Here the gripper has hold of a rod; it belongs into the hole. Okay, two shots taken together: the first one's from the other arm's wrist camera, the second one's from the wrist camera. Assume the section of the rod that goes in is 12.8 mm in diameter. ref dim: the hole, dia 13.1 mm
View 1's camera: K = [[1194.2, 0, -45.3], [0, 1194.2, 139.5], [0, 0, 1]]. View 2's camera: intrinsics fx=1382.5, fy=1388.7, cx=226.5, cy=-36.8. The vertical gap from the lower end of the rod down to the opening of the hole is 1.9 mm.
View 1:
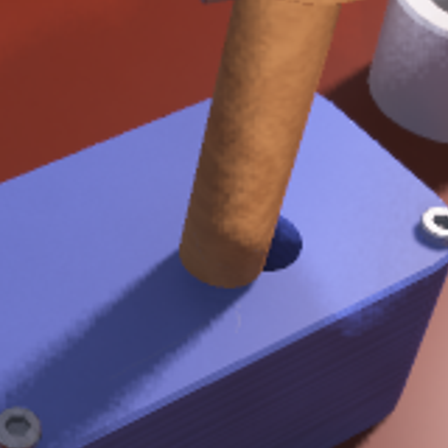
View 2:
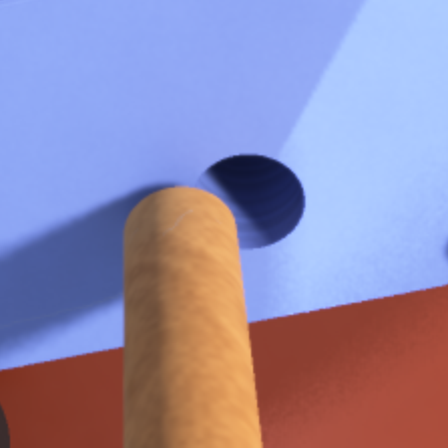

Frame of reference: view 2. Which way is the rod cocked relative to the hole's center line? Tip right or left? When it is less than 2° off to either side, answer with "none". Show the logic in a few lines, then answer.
Tip at [180, 233]
30 mm back along its center line: [191, 429]
If it were straight, that would be at [171, 430]
The difference has a component of 20.1 px right
At about 10.61 px/mm, that's 20.1 / 10.61 = 1.9 mm
Its back end leans asin(1.9 / 30) = 4° that way, so its tip points left
Answer: Left
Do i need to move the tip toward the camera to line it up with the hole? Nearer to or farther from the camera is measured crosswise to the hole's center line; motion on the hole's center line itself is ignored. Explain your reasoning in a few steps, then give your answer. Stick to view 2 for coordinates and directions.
View 2: tip at [180, 233], hole at [247, 202]
View 1: tip at [221, 255], hole at [258, 239]
Let g be the gap along the axis, d the offset away from view 2's camera, and s the offset to the right in view 2
s ≈ -7.7 mm
In view 2 it looks 3.3 mm out along the axis: 0.59 g + 0.81 d + 0.03 s = 3.3
In view 1 it looks -3.6 mm out along the axis: 0.68 g - 0.63 d + 0.39 s = -3.6
Solving: g = 1.9 mm, d = 3.0 mm
Answer: Yes
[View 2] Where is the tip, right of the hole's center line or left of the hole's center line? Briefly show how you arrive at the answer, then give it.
Tip at [180, 233], hole at [247, 202]
Gap along the axis ≈ 1.9 mm
Pushed straight in, it lands at [180, 223]
Its miss has a component of 67.1 px left
Scale that way ≈ 8.74 px/mm
Offset = 67.1 / 8.74 = 7.7 mm
Answer: Left
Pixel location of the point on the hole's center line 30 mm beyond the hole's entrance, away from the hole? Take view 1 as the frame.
[288, 95]
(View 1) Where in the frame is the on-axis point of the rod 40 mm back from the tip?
[274, 49]
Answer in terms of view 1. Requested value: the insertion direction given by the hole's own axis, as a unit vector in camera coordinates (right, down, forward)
[0.04, 0.72, 0.69]
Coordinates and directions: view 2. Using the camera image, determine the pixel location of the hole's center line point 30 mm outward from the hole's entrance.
[253, 391]
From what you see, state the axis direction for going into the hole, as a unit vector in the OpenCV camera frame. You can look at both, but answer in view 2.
[0.00, -0.44, 0.90]
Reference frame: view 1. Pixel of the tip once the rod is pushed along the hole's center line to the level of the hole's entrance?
[219, 263]
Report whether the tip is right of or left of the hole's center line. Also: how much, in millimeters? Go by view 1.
Left, 5.1 mm
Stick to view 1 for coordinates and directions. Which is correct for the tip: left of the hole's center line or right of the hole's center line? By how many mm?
Left, 5.1 mm
